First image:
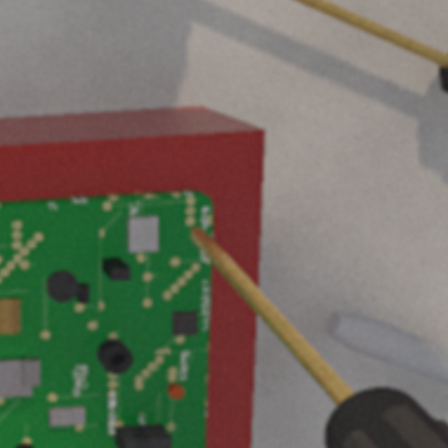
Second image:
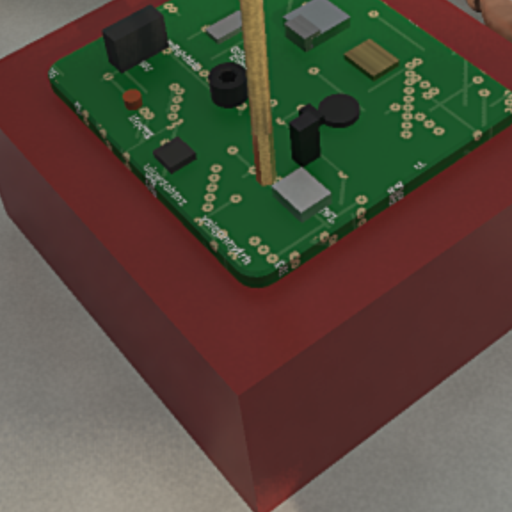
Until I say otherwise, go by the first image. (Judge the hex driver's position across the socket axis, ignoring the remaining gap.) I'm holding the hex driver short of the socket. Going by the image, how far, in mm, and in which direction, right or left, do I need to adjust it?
12.2 mm, left
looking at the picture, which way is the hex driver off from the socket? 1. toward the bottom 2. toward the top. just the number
2
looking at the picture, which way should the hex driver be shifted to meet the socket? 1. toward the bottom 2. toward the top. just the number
1
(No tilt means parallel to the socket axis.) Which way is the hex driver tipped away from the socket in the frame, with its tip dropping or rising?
rising
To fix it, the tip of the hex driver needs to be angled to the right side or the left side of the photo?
It needs to be angled to the left side.
